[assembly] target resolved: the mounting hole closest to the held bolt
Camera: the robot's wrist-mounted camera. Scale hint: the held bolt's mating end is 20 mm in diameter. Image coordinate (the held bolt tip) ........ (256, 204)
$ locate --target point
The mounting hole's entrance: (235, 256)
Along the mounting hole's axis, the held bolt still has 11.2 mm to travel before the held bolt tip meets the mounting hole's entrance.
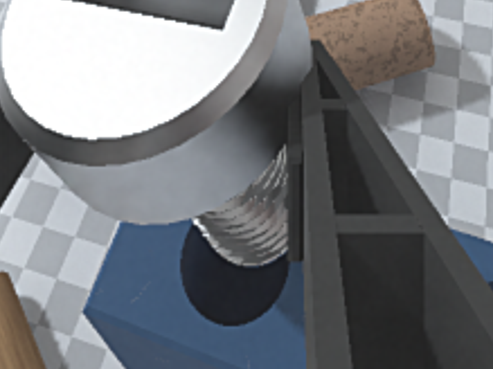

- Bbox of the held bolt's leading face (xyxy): [208, 151, 305, 263]
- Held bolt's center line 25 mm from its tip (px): (222, 144)
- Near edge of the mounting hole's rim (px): (249, 322)
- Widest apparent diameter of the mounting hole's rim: 132 px
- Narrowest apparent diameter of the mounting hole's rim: 108 px
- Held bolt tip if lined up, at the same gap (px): (229, 235)
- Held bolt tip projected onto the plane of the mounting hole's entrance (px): (260, 227)

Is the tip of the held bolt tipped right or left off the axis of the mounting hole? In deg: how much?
8° right

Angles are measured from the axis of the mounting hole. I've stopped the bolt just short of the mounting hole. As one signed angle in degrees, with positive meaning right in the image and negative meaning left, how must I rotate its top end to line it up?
8°

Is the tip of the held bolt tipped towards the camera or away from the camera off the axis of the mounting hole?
Towards

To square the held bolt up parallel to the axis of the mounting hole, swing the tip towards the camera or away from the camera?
Away

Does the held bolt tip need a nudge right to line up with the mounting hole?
No

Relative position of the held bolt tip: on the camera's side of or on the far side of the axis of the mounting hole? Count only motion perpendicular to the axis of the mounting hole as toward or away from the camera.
Far side

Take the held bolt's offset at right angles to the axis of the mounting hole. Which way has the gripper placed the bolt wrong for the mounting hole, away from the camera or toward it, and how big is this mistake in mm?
Away from the camera, 3.1 mm.
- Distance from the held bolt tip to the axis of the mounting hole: 6.6 mm
